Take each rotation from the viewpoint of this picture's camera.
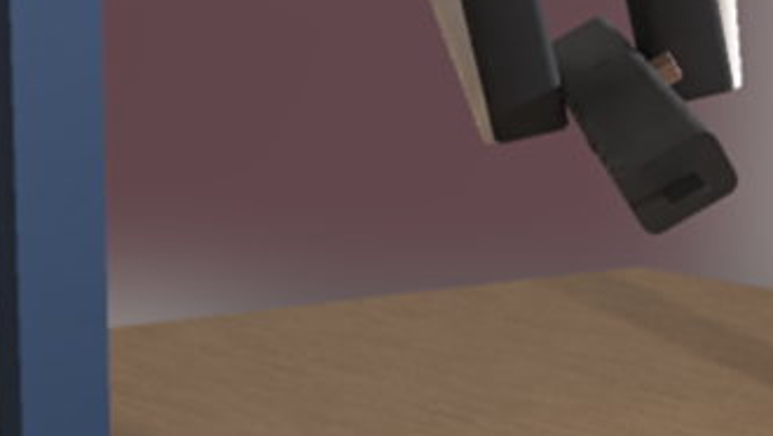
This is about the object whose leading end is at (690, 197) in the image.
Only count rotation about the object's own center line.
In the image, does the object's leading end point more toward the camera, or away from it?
Toward
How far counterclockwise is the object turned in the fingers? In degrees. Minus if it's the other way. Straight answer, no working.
17
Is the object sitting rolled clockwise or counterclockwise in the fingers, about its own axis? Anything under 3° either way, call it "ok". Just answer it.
Counterclockwise
